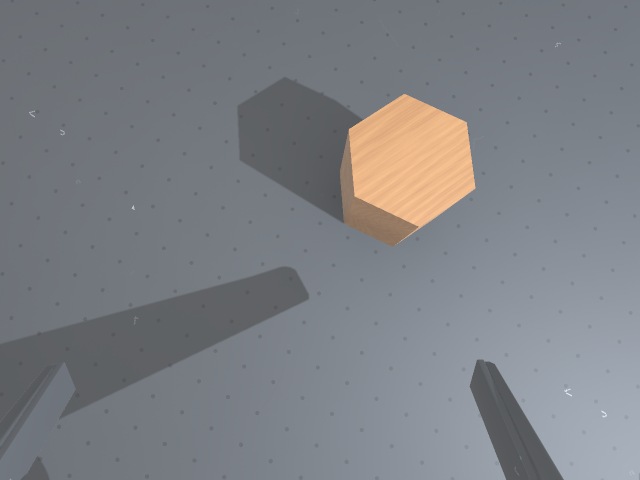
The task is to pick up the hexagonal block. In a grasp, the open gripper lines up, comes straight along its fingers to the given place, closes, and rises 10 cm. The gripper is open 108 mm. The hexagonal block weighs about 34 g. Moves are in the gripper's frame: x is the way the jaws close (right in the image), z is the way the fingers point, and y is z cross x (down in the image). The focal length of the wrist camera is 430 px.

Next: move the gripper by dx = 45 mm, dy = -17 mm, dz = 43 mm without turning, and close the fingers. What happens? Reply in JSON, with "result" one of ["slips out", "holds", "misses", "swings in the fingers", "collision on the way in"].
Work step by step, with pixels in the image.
Open fingertips: (252, 238) and (571, 238)
Their height above the table: 32 mm
Way in: clear.
The fingers overlap it by 3 mm from their tips.
They meet a corner or a slope.
That's too steep for friction to hold.
Answer: {"result": "slips out"}
